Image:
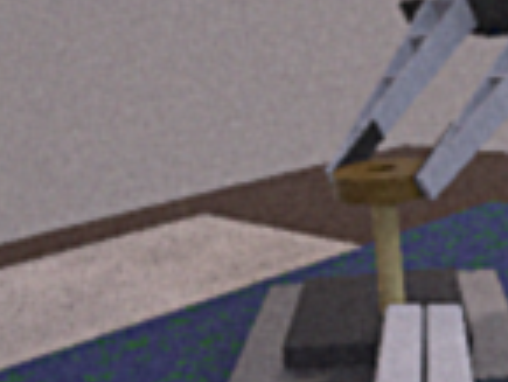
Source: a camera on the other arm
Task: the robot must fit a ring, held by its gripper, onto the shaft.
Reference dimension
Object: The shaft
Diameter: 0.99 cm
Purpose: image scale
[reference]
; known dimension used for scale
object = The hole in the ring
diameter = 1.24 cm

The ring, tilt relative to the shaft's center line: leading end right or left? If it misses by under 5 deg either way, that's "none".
none

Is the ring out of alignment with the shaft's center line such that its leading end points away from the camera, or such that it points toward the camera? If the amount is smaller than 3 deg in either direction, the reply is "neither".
neither

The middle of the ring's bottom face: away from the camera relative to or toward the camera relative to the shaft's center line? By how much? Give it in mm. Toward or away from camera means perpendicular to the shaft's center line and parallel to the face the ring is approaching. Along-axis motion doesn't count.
Can't tell exactly from this view: probably between 7.0 mm toward and 19.0 mm away. A closer look or another angle would help.
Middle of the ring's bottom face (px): (384, 193)
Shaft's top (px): (383, 204)
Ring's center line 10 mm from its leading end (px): (381, 168)
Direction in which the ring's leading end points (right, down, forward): [0.08, 0.96, 0.25]
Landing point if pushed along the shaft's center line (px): (385, 205)
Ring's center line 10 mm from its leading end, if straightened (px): (382, 168)
